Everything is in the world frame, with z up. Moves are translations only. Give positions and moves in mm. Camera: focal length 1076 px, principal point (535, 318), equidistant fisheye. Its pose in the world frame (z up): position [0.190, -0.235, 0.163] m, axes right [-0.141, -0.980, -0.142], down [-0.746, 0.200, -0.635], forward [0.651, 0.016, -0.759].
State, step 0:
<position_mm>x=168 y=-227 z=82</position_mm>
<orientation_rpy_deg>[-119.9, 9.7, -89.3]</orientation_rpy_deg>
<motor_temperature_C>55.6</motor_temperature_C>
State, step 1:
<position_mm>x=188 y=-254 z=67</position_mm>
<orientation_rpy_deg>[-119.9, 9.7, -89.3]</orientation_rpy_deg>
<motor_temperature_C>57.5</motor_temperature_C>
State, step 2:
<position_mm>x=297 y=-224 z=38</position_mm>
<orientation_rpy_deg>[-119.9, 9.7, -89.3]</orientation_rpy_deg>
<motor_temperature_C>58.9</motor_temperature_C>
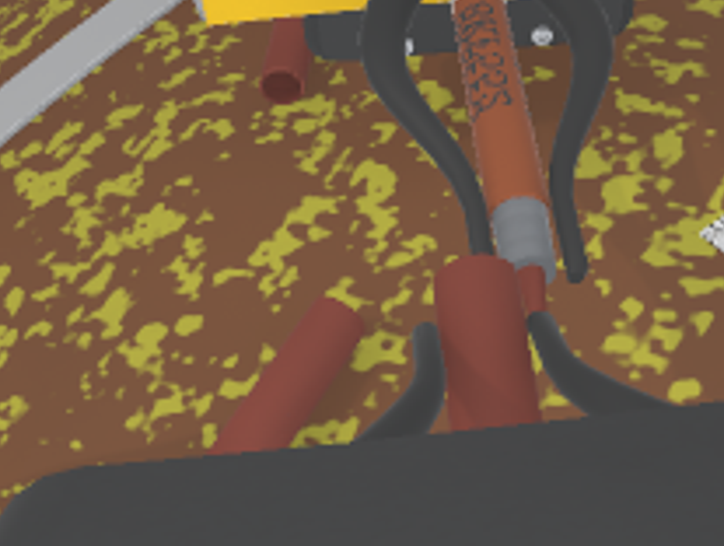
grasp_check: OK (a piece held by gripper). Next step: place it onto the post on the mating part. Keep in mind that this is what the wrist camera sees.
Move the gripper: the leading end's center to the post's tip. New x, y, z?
x=300 y=-233 z=23

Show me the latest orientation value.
[-119.9, 9.7, -89.3]
